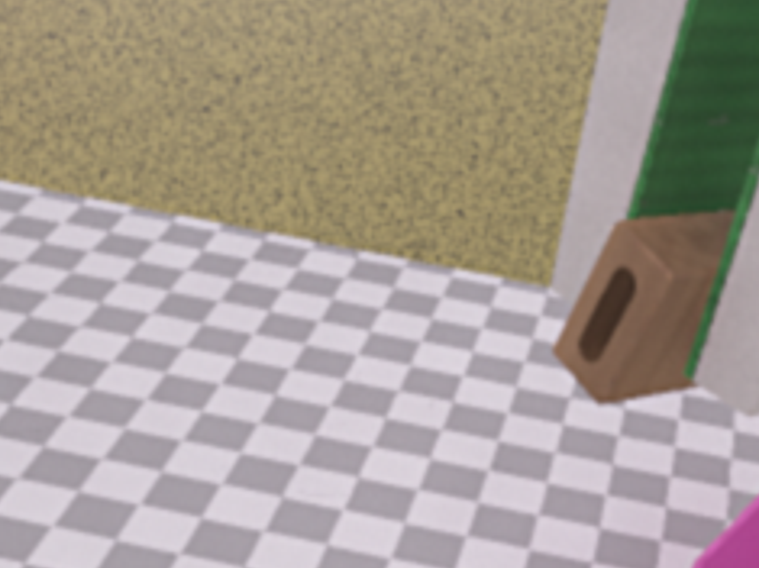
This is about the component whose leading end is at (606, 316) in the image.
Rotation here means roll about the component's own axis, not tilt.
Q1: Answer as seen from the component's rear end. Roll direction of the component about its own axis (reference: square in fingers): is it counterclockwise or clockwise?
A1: Counterclockwise
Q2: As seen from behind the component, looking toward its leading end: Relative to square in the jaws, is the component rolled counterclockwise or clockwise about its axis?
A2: Counterclockwise
